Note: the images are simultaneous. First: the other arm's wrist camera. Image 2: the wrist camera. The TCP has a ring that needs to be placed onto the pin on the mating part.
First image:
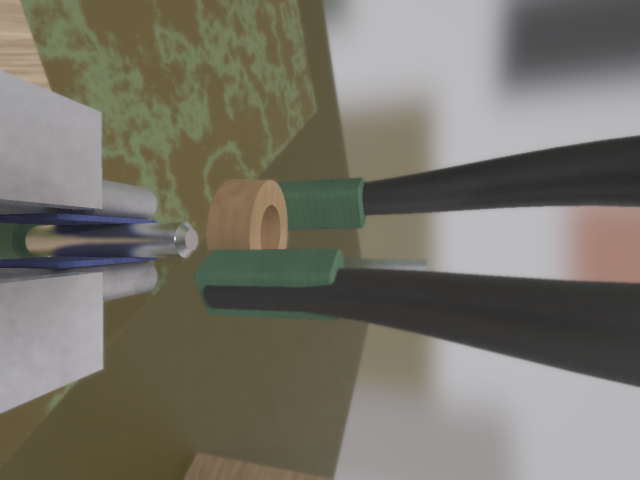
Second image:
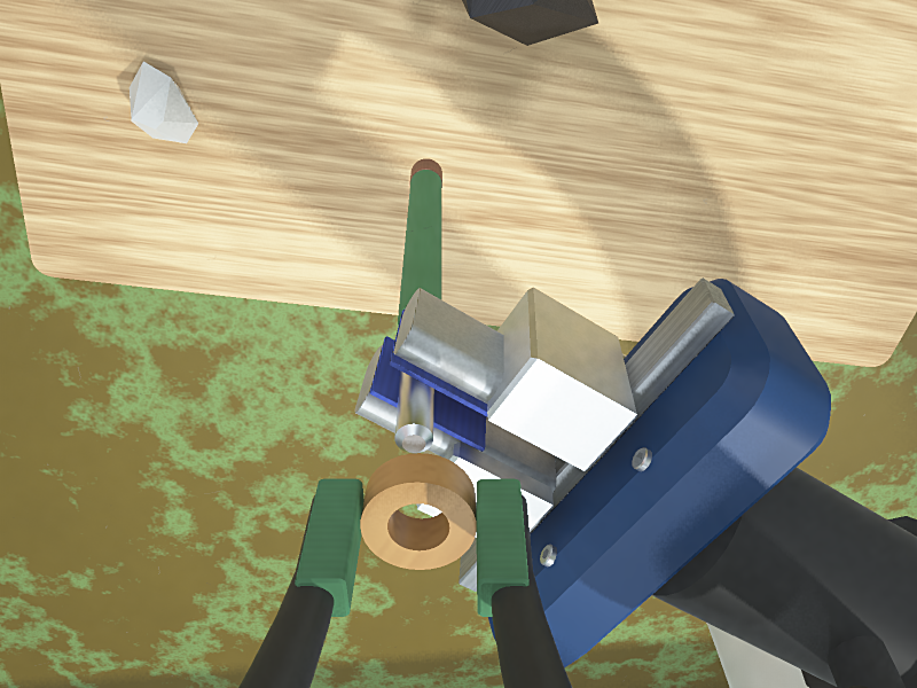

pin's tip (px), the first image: (191, 239)
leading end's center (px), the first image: (231, 231)
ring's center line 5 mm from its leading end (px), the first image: (255, 232)
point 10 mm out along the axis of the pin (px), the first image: (233, 239)
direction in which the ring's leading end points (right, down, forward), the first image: [-0.97, -0.05, 0.23]
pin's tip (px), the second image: (413, 443)
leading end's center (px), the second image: (420, 496)
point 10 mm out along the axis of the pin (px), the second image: (412, 479)
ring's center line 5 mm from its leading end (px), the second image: (419, 514)
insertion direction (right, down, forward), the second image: [-0.03, -0.55, 0.83]
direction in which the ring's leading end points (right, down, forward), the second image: [-0.01, -0.49, 0.87]
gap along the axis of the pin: 0.0113 m
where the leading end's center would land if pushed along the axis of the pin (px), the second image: (422, 455)
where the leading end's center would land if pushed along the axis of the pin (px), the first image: (183, 231)

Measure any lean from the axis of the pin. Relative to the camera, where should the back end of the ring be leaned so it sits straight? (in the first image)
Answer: Toward the camera

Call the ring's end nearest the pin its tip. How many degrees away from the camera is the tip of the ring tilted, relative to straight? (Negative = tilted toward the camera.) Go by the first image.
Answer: -3°

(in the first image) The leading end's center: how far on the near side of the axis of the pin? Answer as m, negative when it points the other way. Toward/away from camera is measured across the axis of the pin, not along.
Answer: 0.0028

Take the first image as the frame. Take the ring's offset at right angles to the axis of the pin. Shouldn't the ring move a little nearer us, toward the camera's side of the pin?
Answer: No

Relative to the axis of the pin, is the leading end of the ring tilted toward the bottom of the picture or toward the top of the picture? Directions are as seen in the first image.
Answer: up

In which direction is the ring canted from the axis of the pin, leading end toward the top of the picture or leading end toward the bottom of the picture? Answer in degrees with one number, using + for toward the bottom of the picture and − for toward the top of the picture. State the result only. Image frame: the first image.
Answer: -3

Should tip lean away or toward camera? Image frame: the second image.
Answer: toward

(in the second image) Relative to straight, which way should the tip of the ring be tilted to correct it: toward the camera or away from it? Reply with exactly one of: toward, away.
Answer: toward
